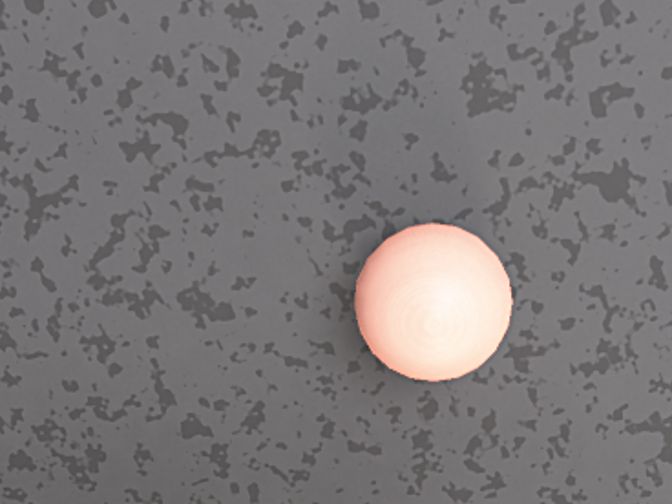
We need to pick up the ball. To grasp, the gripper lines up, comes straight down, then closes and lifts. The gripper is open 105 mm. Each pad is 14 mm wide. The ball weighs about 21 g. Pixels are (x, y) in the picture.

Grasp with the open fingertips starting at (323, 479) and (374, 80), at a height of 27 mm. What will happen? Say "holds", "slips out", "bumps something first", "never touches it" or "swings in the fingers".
slips out
